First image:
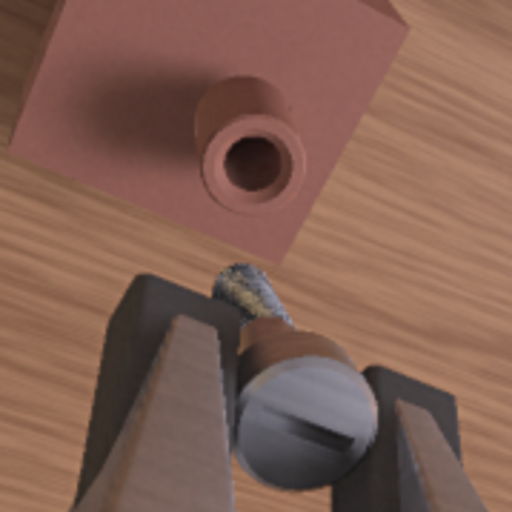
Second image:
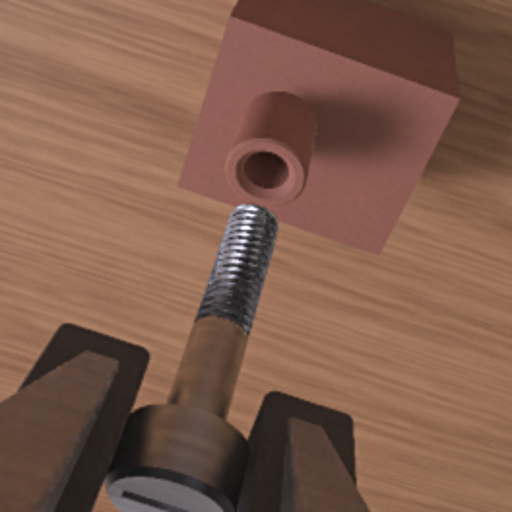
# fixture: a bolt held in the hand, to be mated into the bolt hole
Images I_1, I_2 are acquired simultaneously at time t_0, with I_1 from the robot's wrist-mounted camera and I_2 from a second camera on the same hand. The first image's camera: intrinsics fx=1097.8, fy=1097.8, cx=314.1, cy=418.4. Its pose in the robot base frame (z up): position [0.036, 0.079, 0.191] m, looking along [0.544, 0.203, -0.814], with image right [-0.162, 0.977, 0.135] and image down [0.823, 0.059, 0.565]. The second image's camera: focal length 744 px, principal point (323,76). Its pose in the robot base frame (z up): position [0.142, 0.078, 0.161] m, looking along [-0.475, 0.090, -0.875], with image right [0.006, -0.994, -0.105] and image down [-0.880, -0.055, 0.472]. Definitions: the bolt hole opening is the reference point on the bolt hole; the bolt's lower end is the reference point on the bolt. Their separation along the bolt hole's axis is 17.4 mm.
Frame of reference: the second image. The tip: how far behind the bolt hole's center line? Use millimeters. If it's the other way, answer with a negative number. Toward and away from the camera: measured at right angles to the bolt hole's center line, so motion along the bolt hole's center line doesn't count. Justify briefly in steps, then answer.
The second image: tip at (255,219), bolt hole at (265,174)
The first image: tip at (240,290), bolt hole at (253,167)
Let g be the gap along the axis, d the offset away from the second image's camera, and s the offset to the right in the second image
s ≈ 0.4 mm
In the second image it looks 5.3 mm out along the axis: 0.61 g + 0.8 d = 5.3
In the first image it looks 11.3 mm out along the axis: 0.38 g - 0.75 d - 0.54 s = 11.3
Solving: g = 17.3 mm, d = -6.6 mm
=> -6.6
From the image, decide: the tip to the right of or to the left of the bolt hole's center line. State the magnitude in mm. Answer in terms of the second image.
0.4 mm right
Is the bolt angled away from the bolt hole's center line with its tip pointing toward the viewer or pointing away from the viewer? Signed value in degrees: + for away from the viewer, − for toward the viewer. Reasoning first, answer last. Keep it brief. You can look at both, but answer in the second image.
If it were straight, the bolt would be seen about 41° from end-on
It's seen about 50° from end-on
Its tail end leans 50 - 41 = 9° away from the viewer, so its tip points toward the viewer
=> -9
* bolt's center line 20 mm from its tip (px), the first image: (277,368)
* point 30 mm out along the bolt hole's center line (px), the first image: (284,296)
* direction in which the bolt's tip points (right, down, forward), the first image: [-0.21, -0.43, 0.88]
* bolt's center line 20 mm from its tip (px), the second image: (207,377)
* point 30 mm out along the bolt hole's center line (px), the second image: (216,341)
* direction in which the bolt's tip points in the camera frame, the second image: [0.16, -0.60, 0.78]
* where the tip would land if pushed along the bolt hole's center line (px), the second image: (278,138)
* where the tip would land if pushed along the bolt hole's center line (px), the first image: (228,217)
